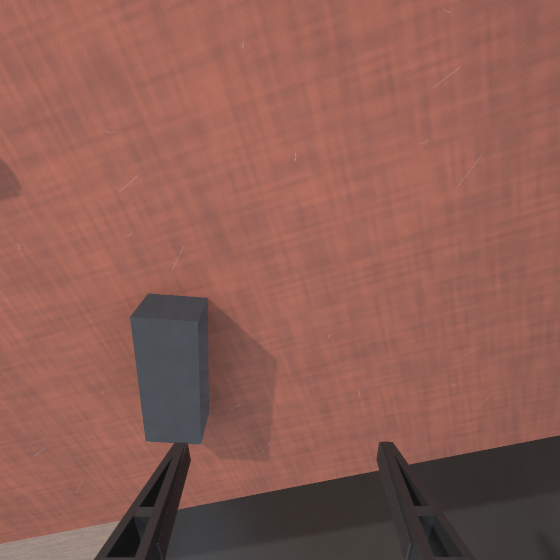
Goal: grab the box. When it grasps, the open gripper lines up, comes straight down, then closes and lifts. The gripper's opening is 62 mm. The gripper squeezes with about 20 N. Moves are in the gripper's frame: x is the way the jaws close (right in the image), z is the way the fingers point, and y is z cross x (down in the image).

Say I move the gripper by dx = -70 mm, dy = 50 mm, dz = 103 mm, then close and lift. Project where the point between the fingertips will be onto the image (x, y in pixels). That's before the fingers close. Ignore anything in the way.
(178, 367)

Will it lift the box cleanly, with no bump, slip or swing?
Yes

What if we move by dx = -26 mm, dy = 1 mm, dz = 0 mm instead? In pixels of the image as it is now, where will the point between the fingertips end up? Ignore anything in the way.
(206, 453)

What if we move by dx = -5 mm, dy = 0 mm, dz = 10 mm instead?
(268, 426)

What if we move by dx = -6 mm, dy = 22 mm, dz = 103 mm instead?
(273, 331)

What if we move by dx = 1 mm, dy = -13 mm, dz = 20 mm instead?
(284, 379)

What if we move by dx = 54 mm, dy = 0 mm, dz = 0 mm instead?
(448, 450)

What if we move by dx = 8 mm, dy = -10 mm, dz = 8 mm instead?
(306, 408)

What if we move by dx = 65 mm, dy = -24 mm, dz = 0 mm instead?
(500, 393)

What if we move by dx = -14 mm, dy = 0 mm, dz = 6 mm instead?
(241, 436)
